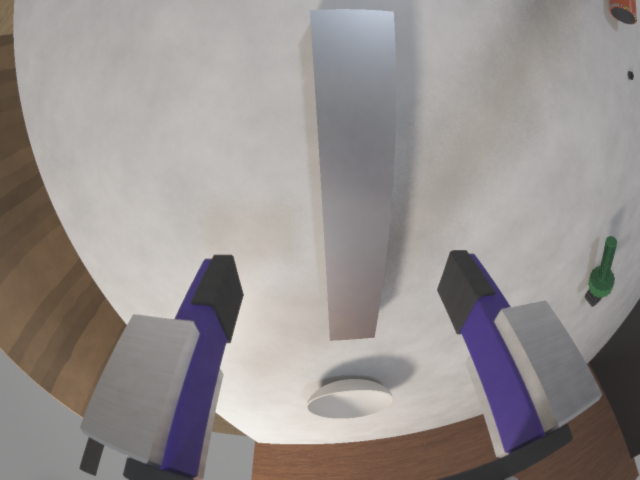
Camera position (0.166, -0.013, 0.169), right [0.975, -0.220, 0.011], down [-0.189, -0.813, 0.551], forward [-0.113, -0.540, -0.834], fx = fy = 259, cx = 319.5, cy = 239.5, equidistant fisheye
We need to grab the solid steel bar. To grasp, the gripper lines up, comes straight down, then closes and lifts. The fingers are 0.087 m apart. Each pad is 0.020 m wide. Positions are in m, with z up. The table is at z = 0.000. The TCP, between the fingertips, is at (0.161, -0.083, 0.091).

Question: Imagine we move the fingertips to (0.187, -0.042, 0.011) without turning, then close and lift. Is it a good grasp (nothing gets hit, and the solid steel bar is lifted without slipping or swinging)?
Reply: No

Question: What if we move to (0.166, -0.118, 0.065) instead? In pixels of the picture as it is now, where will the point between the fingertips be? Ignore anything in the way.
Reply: (359, 289)

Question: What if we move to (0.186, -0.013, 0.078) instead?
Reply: (375, 76)

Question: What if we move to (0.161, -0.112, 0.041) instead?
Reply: (345, 256)
